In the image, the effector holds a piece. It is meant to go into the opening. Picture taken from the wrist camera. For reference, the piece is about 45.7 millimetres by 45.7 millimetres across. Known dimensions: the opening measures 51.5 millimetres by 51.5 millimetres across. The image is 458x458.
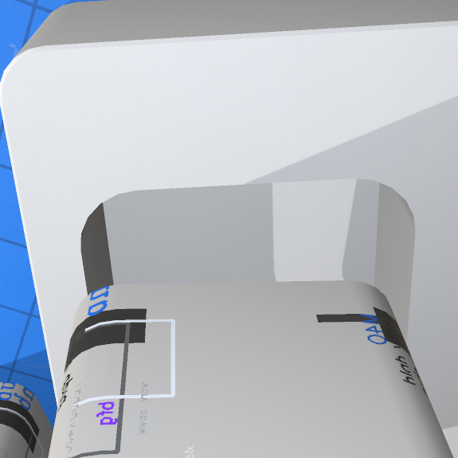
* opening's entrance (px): x=250, y=327
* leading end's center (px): x=231, y=402
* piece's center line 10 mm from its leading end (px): x=235, y=451
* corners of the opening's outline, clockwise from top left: x=72, y=193, x=419, y=174, x=399, y=439, x=111, y=452
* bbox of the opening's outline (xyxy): [72, 174, 419, 452]
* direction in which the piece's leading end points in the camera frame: [-0.03, -0.50, 0.87]
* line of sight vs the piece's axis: 44°
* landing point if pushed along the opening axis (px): x=228, y=359
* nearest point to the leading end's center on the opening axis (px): x=254, y=368
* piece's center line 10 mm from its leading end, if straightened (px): x=233, y=449
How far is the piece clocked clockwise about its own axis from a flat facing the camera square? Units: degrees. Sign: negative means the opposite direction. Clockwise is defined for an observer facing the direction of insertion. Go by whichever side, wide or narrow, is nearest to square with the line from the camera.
5
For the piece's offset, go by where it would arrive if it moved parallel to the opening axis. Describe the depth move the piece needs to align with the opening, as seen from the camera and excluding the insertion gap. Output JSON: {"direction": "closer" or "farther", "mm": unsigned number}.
{"direction": "closer", "mm": 6}
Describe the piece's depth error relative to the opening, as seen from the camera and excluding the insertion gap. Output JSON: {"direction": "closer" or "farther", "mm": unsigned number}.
{"direction": "farther", "mm": 6}
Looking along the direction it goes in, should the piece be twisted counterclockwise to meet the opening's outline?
Yes.
